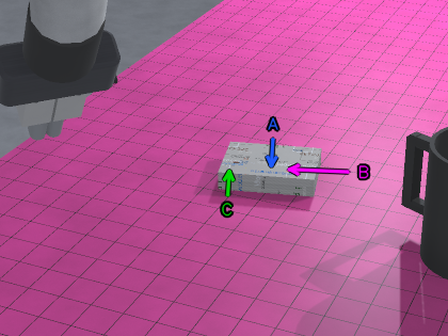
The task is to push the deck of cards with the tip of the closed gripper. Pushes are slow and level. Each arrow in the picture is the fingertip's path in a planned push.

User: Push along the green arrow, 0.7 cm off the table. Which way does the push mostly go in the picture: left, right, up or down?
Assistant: up

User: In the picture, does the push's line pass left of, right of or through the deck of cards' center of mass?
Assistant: Left of it

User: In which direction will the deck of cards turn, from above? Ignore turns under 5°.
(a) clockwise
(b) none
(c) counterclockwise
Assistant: a
